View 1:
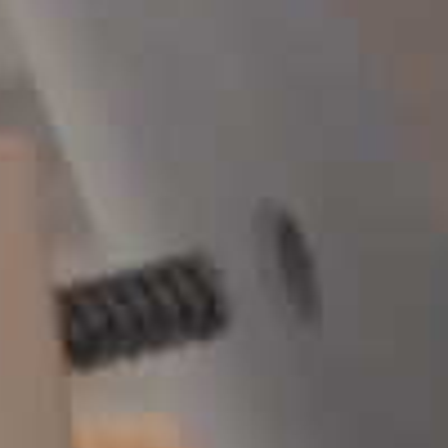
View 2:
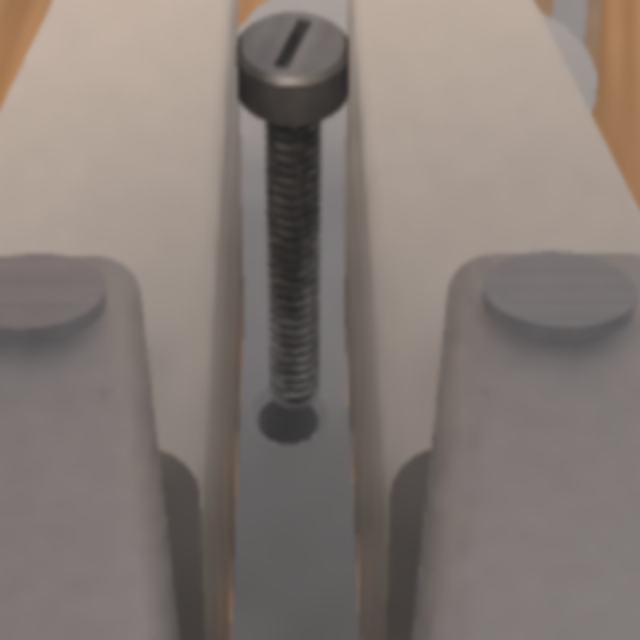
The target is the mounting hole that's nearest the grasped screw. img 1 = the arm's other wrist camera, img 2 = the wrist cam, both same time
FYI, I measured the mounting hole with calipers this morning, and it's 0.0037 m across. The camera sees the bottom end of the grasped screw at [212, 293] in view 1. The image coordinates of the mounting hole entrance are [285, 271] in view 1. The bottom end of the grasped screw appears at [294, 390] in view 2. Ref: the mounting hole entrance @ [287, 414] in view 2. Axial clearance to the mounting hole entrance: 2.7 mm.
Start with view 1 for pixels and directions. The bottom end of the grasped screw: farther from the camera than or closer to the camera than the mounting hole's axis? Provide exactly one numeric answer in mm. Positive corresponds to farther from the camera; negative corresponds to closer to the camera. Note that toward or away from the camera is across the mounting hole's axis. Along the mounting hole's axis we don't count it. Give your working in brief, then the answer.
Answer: View 1: tip at [212, 293], mounting hole at [285, 271]
View 2: tip at [294, 390], mounting hole at [287, 414]
Let g be the gap along the axis, d the offset away from view 1's camera, and s the offset downward in view 1
s ≈ 0.1 mm
In view 1 it looks 2.3 mm out along the axis: 0.93 g + 0.36 d = 2.3
In view 2 it looks 0.4 mm across the axis (right is positive): -0.77 d - 0.64 s = 0.4
Solving: g = 2.7 mm, d = -0.6 mm
So: -0.6
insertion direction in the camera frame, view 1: [0.96, -0.22, 0.18]
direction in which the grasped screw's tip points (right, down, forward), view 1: [0.96, -0.22, 0.18]
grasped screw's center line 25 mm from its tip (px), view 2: [292, 59]
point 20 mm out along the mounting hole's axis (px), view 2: [285, 168]
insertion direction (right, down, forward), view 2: [0.01, 0.72, 0.69]
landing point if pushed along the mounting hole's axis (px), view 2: [294, 420]
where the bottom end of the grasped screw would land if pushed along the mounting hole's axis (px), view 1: [293, 272]
